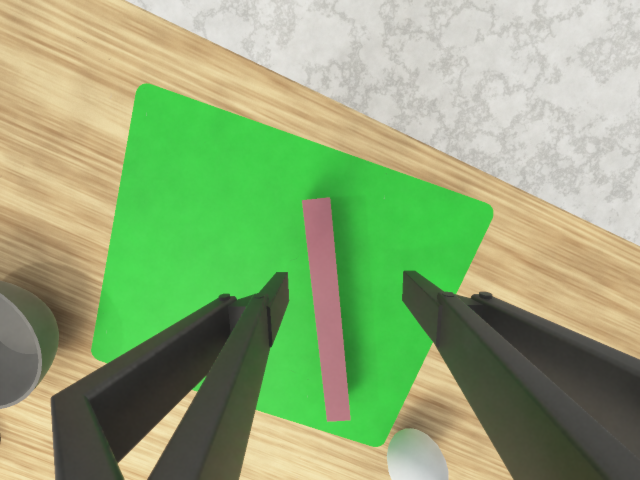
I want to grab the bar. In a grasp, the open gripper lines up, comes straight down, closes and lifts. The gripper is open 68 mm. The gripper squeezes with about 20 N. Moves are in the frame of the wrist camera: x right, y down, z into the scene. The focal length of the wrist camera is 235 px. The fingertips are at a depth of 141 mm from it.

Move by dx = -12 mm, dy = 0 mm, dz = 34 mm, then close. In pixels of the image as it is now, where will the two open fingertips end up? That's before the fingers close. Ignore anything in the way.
(278, 277) and (369, 276)

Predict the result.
The fingers miss it, and close on air.

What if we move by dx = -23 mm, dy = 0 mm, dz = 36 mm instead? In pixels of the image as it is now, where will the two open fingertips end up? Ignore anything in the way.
(264, 277) and (354, 276)

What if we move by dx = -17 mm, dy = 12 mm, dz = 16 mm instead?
(266, 299) and (368, 299)
